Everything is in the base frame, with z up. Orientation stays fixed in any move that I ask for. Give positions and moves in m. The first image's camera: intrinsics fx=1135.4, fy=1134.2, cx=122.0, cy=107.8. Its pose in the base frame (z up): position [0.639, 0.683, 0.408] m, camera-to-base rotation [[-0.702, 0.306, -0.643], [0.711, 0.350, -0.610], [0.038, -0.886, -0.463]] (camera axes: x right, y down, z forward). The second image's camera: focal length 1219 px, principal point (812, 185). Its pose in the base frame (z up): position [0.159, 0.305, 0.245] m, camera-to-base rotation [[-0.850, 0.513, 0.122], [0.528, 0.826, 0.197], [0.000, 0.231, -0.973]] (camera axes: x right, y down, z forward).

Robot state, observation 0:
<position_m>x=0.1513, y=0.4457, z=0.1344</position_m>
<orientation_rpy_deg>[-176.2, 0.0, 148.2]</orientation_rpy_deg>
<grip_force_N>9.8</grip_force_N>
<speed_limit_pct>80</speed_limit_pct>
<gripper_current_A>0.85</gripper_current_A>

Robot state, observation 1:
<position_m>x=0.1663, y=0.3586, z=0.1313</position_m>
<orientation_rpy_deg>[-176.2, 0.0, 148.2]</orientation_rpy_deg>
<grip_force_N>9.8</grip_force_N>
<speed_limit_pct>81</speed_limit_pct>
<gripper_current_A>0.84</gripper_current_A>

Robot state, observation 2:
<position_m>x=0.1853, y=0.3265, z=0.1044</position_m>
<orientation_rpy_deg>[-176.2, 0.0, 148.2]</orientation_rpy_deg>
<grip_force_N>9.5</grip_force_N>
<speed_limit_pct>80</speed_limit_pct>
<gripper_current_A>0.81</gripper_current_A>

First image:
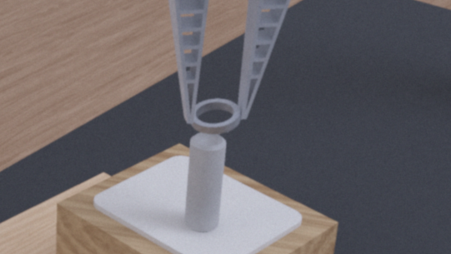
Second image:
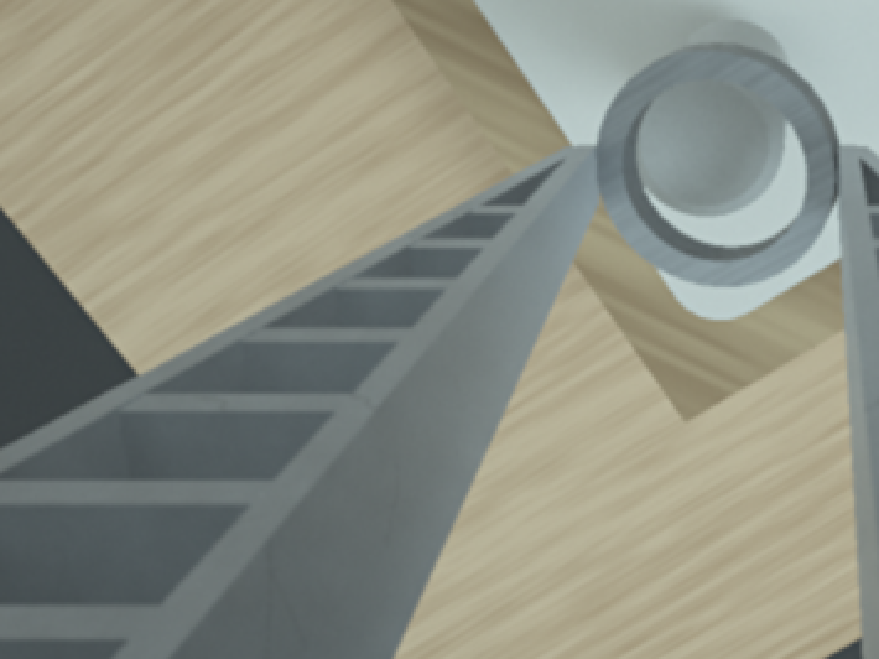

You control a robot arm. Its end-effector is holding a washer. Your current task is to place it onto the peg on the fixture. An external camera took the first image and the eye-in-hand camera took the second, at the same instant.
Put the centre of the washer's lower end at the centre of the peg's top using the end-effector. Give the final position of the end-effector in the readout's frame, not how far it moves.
x=0.1884, y=0.3250, z=0.0926
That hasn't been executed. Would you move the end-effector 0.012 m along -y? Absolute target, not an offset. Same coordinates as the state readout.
x=0.1853, y=0.3145, z=0.1044
